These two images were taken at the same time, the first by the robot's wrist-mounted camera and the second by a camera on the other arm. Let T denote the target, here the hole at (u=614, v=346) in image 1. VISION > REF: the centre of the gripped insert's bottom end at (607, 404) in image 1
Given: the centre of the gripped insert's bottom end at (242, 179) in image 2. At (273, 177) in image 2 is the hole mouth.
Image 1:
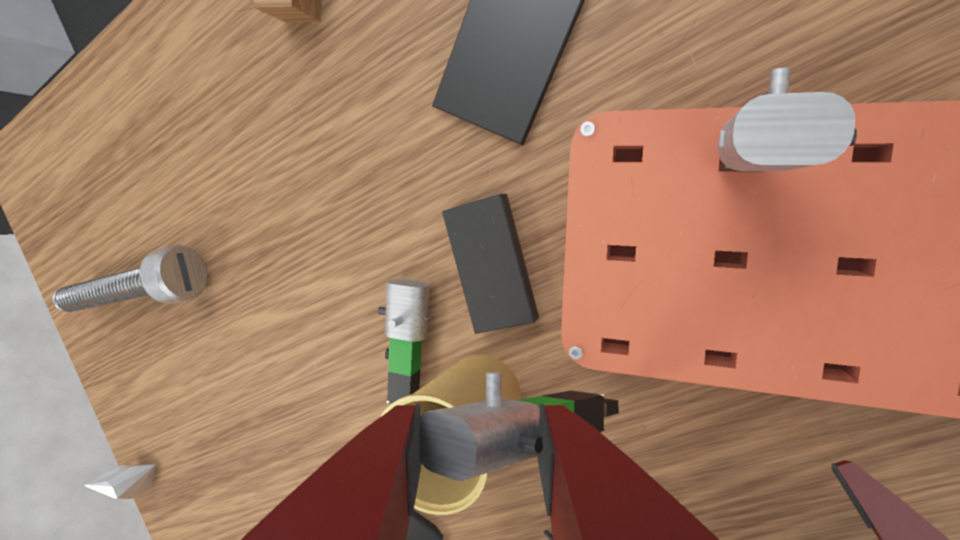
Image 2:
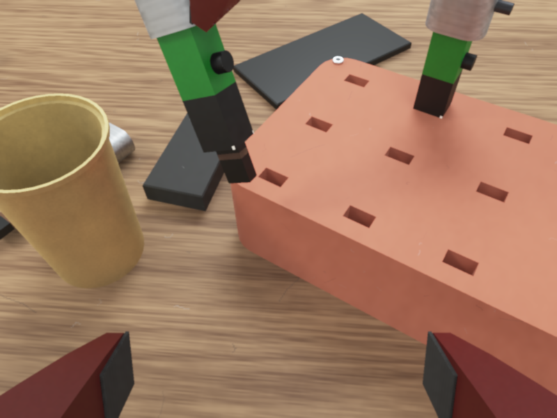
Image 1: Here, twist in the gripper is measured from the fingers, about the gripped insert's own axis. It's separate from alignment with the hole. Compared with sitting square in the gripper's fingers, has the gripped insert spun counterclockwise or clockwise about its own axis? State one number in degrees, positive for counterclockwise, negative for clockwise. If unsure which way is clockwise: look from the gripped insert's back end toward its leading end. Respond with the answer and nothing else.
-1

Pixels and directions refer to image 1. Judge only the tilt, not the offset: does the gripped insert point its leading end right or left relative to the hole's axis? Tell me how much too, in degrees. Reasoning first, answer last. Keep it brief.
Leading end at (607, 404)
50 mm back along its center line: (505, 429)
If it were straight, that would be at (588, 491)
The difference has a component of 97.0 px left
At about 4.28 px/mm, that's 97.0 / 4.28 = 22.7 mm
Its back end leans asin(22.7 / 50) = 27° that way, so its leading end points right
=> Right, 27°

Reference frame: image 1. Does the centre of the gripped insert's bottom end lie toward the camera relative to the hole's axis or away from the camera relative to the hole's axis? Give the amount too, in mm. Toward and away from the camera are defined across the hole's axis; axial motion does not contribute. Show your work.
Image 1: leading end at (607, 404), hole at (614, 346)
Image 2: leading end at (242, 179), hole at (273, 177)
Let g be the gap along the axis, d the offset away from image 1's camera, and s the offset to the right in image 1
s ≈ 2.0 mm
In image 1 it looks 18.7 mm out along the axis: 0.29 g + 0.96 d - 0.02 s = 18.7
In image 2 it looks -0.4 mm out along the axis: 0.68 g - 0.53 d - 0.5 s = -0.4
Solving: g = 13.0 mm, d = 15.6 mm
=> Away, 15.6 mm

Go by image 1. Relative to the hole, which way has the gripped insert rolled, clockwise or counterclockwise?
Counterclockwise

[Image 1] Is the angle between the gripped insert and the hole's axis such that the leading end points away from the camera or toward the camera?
Away

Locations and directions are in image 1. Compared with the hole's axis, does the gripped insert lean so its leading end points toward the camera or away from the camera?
Away
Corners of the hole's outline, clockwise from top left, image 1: (601, 337), (629, 340), (628, 355), (600, 352)
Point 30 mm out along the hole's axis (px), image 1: (607, 376)
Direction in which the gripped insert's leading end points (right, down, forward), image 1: [0.70, 0.07, 0.71]
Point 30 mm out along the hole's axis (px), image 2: (270, 107)
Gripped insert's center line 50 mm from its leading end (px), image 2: (178, 9)
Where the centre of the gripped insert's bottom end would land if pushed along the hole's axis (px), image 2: (246, 206)
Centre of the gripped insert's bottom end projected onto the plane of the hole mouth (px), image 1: (610, 390)

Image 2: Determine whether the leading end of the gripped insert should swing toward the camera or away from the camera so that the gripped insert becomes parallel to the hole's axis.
Away

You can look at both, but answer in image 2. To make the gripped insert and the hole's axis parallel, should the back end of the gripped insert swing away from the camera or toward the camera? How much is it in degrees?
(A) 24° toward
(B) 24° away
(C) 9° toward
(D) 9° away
A
